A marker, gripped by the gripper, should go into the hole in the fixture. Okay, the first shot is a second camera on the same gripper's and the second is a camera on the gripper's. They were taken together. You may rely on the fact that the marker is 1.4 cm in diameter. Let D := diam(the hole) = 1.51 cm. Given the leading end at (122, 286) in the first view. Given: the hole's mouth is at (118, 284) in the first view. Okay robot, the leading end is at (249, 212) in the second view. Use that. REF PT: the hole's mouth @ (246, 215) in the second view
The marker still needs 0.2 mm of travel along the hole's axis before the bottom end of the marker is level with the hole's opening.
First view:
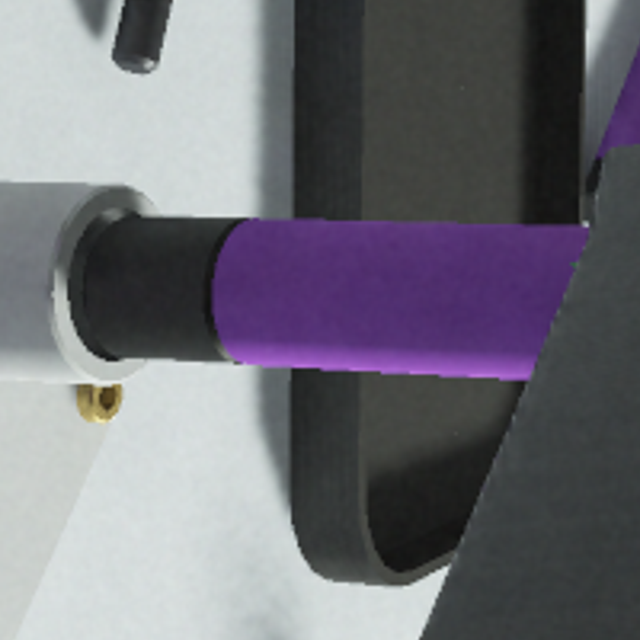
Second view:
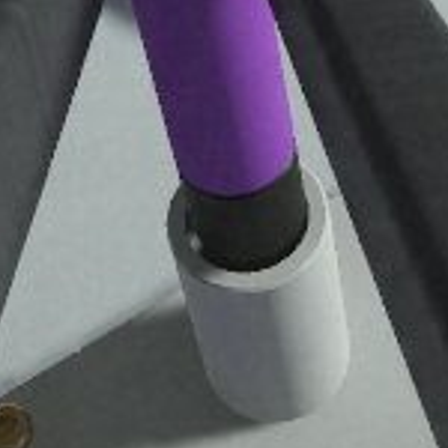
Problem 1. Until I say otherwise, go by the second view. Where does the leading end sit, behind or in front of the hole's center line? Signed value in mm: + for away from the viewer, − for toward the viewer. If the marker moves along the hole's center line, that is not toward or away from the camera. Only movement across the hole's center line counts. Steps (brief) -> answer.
The second view: leading end at (249, 212), hole at (246, 215)
The first view: leading end at (122, 286), hole at (118, 284)
Let g be the gap along the axis, d the offset away from the second view's camera, and s the offset to the right in the second view
s ≈ 0.4 mm
In the second view it looks 0.3 mm out along the axis: 0.54 g + 0.84 d = 0.3
In the first view it looks 0.4 mm out along the axis: 0.8 g + 0.47 d + 0.36 s = 0.4
Solving: g = 0.2 mm, d = 0.2 mm
Answer: 0.2
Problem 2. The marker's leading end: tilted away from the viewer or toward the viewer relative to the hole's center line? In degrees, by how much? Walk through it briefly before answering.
Leading end at (249, 212)
30 mm back along its center line: (214, 58)
If it were straight, that would be at (215, 58)
The difference has a component of 0.4 px toward the viewer
At about 7.46 px/mm, that's 0.4 / 7.46 = 0.1 mm
Its tail end leans asin(0.1 / 30) = 0° that way
Answer: 0°
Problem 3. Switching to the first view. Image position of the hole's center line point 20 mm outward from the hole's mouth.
(300, 292)
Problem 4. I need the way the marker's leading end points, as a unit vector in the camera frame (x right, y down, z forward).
[-0.96, -0.02, 0.28]
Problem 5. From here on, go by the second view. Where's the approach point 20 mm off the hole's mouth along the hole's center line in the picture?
(225, 117)
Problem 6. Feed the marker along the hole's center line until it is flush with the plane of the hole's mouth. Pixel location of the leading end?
(249, 213)
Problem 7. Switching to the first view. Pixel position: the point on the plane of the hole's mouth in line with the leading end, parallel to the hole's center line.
(121, 286)
